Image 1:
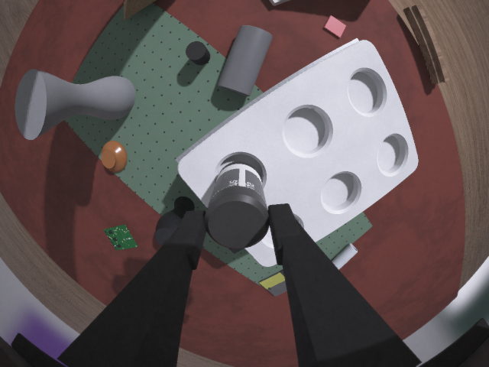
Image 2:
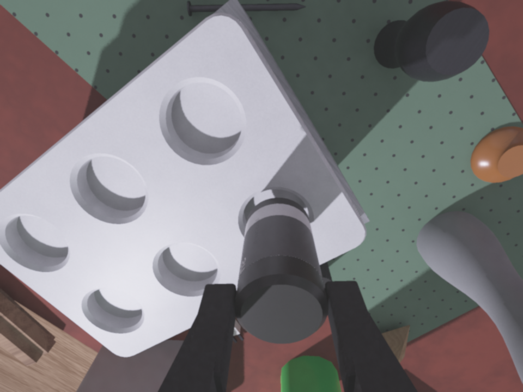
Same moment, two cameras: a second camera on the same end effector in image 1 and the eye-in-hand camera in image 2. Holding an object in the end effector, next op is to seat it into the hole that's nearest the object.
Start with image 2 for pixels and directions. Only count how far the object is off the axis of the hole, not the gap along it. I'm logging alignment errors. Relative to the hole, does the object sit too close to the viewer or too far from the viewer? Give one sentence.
It sits too close to the viewer.
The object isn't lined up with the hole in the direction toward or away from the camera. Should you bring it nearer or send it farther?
Farther
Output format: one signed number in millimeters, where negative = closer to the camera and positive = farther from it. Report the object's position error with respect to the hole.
-1.1
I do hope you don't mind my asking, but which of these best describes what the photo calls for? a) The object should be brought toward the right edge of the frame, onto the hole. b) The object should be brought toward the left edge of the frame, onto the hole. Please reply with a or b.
b
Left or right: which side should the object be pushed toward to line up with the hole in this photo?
left
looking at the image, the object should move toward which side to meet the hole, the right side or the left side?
the left side
